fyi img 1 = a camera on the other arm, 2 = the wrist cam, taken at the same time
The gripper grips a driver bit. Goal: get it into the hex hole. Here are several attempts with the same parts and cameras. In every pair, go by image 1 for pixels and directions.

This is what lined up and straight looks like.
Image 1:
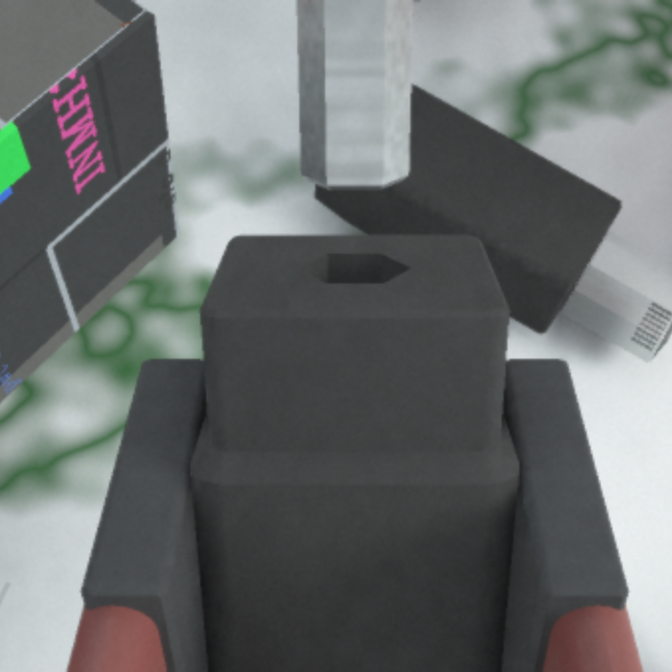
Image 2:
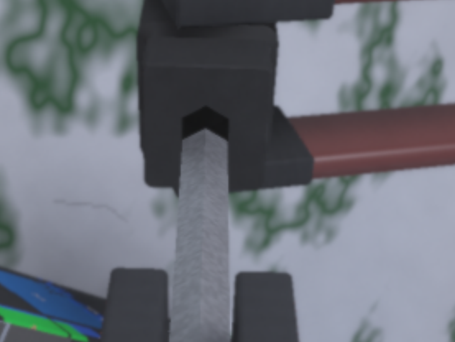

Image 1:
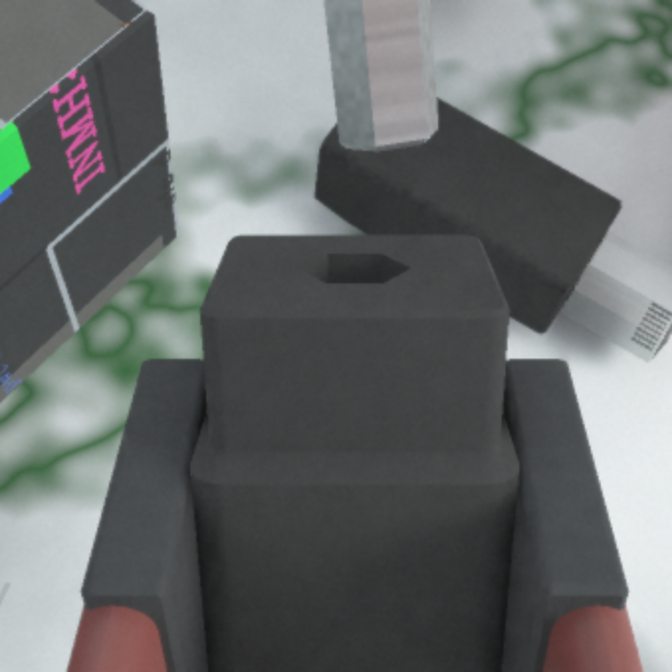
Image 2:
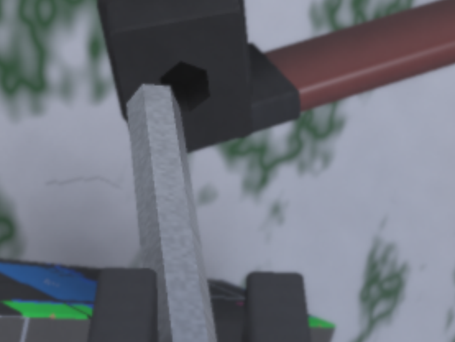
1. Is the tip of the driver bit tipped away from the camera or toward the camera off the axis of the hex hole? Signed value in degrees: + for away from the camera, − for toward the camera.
0

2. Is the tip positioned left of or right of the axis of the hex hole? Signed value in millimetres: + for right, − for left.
2
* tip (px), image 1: (389, 142)
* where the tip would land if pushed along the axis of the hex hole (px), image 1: (388, 249)
